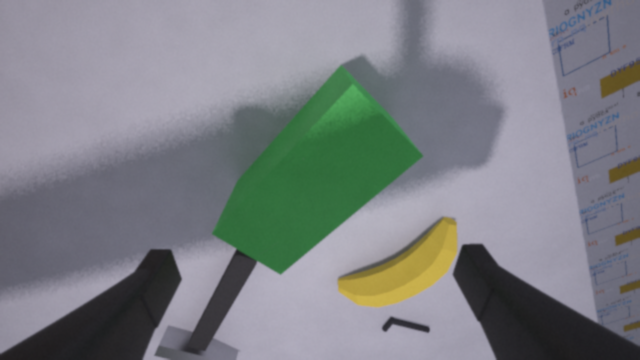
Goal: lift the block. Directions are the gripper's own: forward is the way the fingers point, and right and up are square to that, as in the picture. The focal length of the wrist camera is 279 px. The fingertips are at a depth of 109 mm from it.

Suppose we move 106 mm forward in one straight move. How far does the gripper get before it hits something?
About 104 mm

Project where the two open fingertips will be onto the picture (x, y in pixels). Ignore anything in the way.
[240, 152] and [391, 150]

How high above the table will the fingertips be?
5 mm
